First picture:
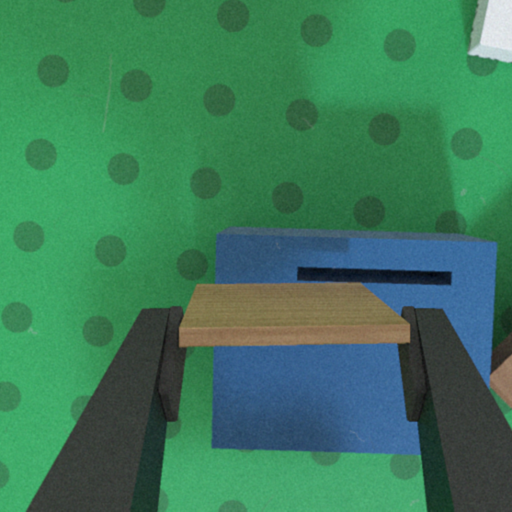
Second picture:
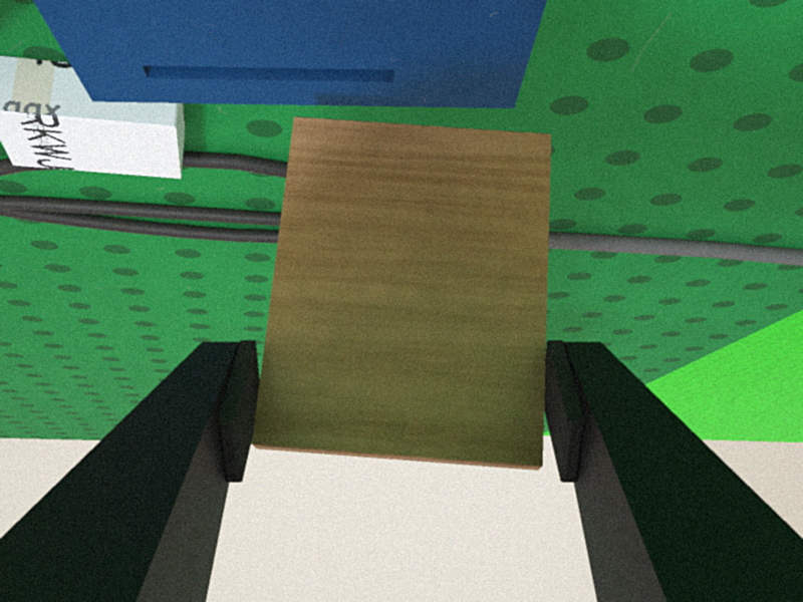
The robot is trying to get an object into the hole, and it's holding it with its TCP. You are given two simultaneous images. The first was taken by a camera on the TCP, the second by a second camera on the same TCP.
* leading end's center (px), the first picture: [279, 289]
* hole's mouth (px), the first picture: [374, 276]
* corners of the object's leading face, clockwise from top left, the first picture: [196, 284], [359, 282], [359, 295], [197, 297]
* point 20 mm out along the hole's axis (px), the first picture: [384, 286]
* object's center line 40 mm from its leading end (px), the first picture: [292, 324]
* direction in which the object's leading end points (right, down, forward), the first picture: [-0.08, -0.09, 0.99]
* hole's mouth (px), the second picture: [269, 74]
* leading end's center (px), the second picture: [422, 129]
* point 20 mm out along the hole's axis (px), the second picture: [264, 191]
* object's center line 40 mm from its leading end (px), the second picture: [401, 390]
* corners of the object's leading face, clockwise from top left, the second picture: [294, 115], [551, 133], [547, 143], [296, 126]
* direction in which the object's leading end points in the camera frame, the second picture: [0.08, -0.95, 0.32]
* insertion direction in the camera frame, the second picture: [0.00, -0.95, 0.30]
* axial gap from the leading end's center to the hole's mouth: 10.8 mm
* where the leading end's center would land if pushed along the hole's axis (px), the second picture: [421, 67]
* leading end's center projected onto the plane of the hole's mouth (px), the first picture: [279, 284]
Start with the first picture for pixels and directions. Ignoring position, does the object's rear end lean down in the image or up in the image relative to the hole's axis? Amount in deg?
down, 1°
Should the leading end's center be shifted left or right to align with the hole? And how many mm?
right, 23.6 mm
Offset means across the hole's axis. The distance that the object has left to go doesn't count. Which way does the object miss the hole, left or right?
left
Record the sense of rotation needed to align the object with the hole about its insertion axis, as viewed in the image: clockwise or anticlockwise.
clockwise
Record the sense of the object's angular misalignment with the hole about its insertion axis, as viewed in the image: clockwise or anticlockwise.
anticlockwise
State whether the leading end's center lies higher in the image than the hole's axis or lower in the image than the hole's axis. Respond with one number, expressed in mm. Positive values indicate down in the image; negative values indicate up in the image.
+2.0
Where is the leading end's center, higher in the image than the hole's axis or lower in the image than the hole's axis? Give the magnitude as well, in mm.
lower, 2.0 mm
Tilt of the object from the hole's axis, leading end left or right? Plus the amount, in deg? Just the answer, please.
left, 4°
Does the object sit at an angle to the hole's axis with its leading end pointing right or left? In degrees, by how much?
left, 4°
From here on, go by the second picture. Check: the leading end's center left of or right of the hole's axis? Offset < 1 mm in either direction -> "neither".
right
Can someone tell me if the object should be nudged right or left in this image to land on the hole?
It should be nudged left.
